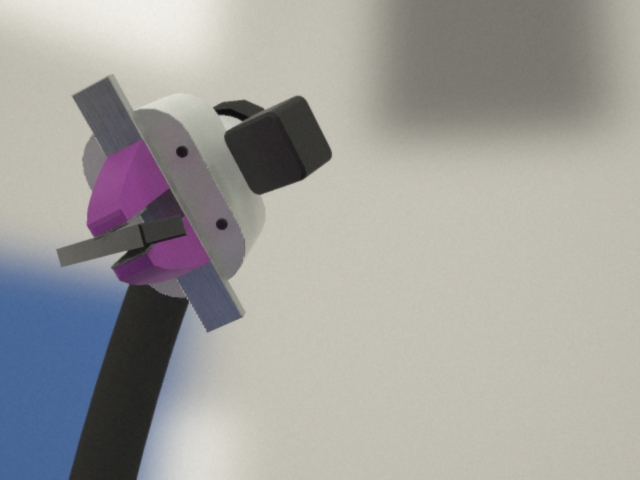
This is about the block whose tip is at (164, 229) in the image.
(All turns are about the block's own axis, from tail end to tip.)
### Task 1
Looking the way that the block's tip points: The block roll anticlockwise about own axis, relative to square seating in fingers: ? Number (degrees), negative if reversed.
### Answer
16.2
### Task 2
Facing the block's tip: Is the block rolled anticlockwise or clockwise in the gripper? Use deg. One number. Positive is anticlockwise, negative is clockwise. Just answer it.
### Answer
-16.2
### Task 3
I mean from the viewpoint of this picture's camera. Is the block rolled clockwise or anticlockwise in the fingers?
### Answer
clockwise
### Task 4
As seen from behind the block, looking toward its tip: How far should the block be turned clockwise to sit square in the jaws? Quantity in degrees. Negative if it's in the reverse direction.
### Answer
16.2
